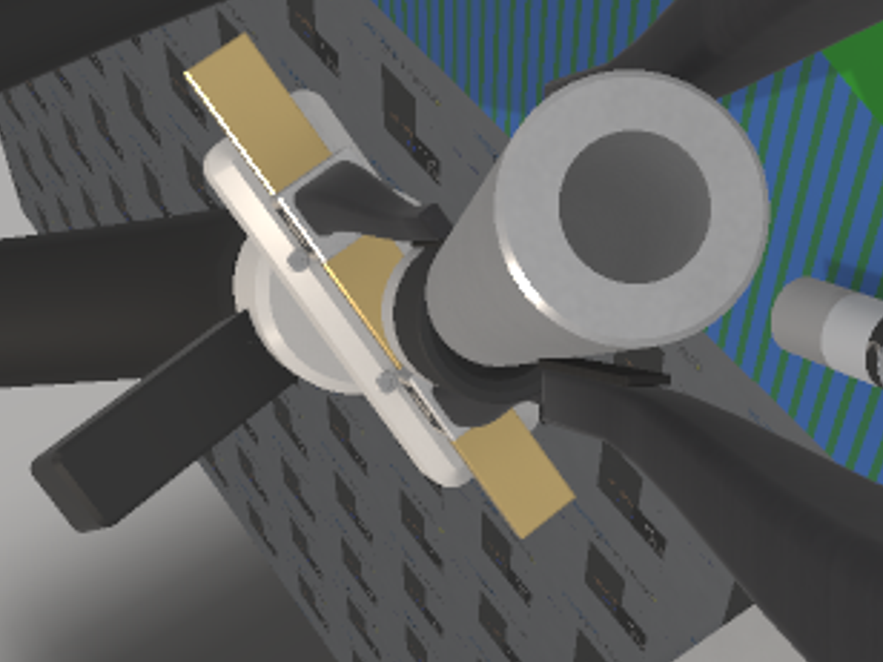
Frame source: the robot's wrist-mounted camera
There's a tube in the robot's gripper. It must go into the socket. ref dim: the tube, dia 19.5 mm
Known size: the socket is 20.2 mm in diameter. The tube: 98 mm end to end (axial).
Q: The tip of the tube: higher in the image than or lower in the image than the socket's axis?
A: Higher
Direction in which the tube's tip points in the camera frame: [-0.15, 0.08, 0.99]
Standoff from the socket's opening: 36 mm
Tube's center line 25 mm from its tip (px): (520, 279)
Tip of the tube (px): (499, 292)

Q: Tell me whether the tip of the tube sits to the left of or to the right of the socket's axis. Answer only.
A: Left
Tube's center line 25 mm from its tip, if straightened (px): (554, 298)

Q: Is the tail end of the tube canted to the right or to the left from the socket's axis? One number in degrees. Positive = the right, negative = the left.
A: -9

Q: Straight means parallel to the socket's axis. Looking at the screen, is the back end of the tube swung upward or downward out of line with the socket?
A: upward

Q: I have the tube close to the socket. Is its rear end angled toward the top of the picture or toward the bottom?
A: Top
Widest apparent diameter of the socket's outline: 128 px
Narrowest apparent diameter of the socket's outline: 123 px
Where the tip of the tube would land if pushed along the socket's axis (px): (441, 286)
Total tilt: 10°
